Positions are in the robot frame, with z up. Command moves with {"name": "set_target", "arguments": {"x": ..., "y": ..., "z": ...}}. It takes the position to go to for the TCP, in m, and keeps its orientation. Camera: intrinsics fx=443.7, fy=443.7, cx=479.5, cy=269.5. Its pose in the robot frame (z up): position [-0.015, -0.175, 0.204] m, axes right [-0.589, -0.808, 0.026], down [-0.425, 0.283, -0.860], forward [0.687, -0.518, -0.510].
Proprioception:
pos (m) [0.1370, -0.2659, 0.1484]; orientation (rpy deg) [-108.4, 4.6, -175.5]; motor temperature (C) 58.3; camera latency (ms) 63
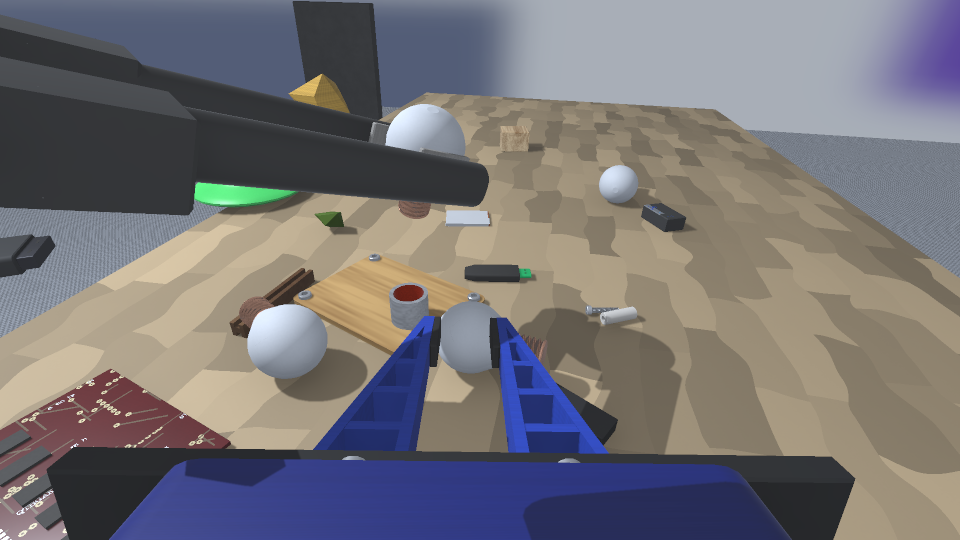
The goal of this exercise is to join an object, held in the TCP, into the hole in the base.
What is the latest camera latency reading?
63 ms
